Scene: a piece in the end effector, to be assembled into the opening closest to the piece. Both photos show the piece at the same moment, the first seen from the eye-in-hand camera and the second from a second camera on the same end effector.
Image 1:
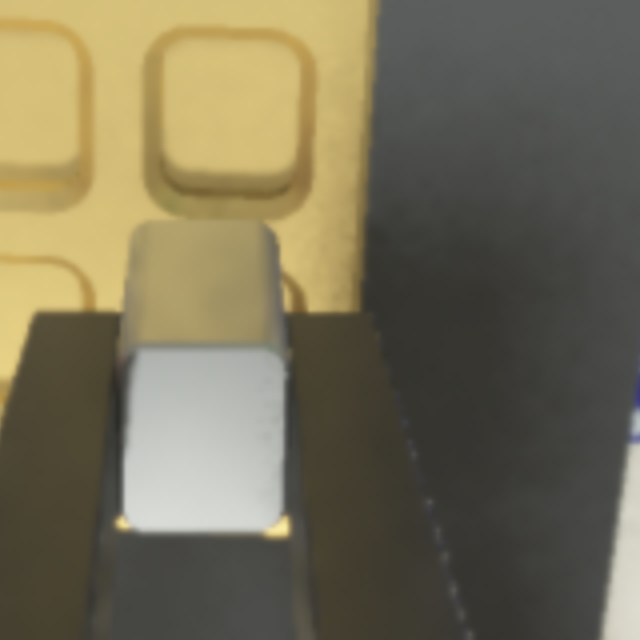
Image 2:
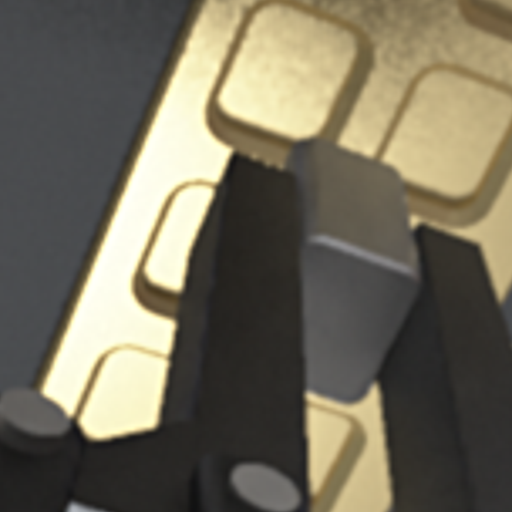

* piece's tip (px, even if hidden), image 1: (203, 304)
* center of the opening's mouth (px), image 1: (228, 126)
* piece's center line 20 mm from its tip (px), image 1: (203, 416)
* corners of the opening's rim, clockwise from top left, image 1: (160, 41), (301, 47), (294, 207), (159, 202)
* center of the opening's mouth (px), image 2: (288, 85)
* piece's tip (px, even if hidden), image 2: (324, 213)
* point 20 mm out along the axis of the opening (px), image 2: (302, 148)
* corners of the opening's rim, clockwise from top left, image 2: (263, 2), (369, 44), (312, 165), (209, 127)
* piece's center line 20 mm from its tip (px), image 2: (331, 305)
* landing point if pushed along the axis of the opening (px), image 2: (293, 77)
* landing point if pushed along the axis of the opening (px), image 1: (227, 137)
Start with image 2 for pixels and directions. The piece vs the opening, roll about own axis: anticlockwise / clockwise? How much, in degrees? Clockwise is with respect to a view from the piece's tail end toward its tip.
anticlockwise, 1 deg
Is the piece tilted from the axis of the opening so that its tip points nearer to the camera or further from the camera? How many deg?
further, 1 deg
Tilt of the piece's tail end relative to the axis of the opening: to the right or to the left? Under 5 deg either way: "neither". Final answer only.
neither
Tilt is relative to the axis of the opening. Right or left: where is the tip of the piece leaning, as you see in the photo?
right
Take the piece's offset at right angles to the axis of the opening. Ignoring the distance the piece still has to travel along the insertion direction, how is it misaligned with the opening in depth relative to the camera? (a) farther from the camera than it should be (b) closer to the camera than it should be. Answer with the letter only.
b
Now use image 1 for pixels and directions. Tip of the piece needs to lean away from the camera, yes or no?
No
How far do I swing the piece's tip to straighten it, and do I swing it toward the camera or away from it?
2°, toward the camera
